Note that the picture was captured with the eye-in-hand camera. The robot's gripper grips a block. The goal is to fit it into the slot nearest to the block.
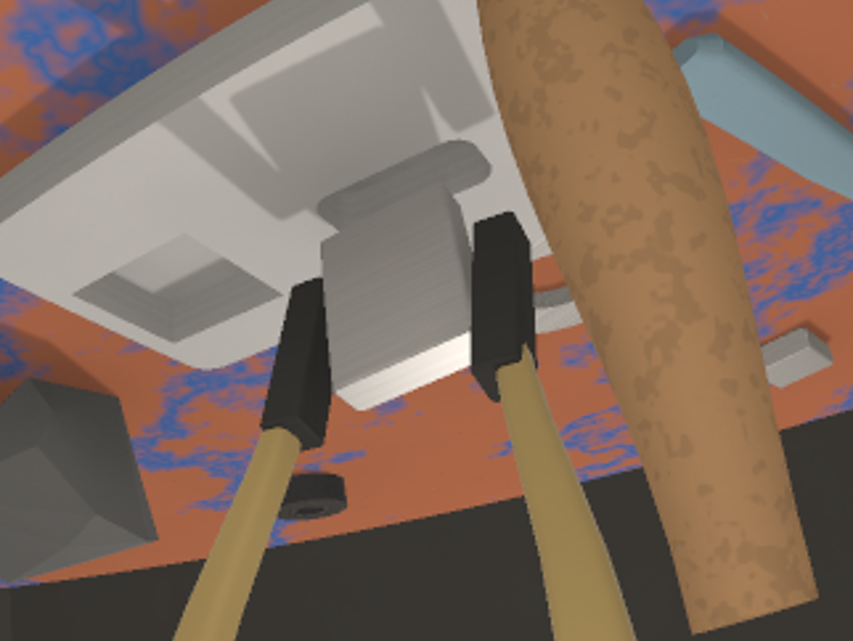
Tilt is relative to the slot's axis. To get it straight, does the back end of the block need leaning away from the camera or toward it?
Away from the camera
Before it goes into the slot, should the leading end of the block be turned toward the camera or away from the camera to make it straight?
toward
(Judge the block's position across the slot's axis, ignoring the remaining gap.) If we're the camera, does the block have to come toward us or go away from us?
toward us
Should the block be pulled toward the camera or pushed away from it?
pulled
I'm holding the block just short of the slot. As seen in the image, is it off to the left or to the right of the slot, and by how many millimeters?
To the left, 4 mm
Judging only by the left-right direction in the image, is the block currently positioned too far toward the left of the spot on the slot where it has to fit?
Yes
